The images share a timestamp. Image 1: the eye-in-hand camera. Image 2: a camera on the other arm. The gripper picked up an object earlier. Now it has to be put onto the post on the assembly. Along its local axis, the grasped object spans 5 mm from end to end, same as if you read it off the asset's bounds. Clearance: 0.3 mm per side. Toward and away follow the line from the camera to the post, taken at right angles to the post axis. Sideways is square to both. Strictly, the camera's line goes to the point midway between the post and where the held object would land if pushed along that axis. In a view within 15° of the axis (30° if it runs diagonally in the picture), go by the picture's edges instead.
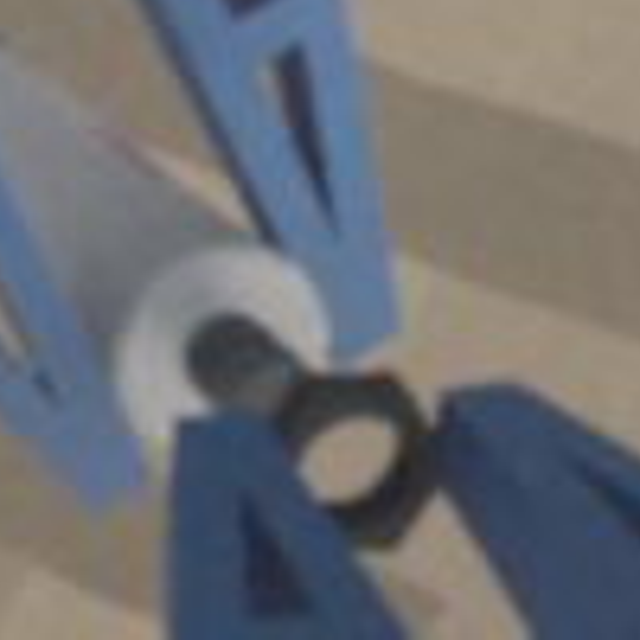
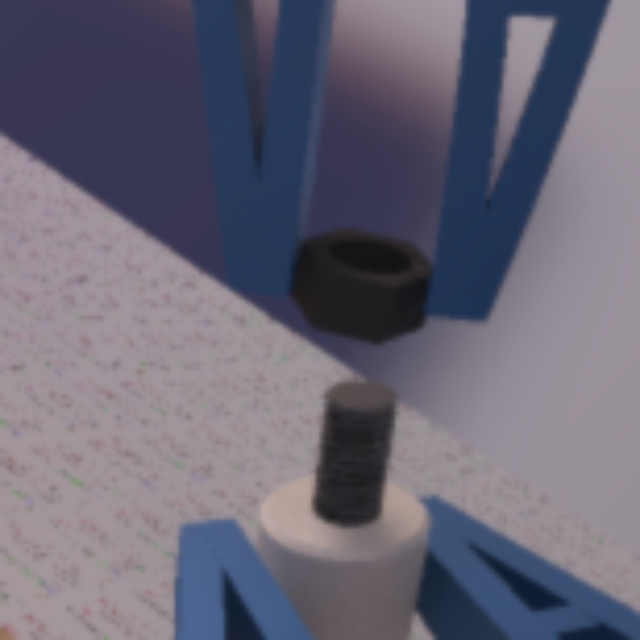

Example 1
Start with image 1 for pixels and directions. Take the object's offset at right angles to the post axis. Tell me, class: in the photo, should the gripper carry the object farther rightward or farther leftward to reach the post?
It should carry it farther leftward.
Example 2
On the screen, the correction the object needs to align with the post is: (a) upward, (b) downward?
(a) upward
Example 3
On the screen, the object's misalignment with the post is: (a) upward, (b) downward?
(b) downward
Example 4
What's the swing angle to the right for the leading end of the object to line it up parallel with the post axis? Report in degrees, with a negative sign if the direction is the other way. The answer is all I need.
-8
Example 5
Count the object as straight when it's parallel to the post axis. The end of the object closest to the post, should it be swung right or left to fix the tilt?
It should be swung left.
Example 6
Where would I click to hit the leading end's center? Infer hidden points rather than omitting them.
(336,447)
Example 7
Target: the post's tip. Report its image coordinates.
(279,403)
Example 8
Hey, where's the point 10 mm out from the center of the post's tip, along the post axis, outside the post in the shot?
(337,456)
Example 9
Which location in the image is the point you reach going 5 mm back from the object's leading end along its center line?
(356,475)
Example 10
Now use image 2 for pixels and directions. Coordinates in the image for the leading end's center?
(355,314)
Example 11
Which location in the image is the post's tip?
(362,393)
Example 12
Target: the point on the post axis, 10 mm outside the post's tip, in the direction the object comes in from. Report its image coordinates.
(375,278)
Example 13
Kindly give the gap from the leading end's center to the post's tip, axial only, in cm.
0.6 cm
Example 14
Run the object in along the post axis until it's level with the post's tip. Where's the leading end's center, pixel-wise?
(347,387)
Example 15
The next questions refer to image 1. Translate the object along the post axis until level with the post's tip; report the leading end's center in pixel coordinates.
(299,413)
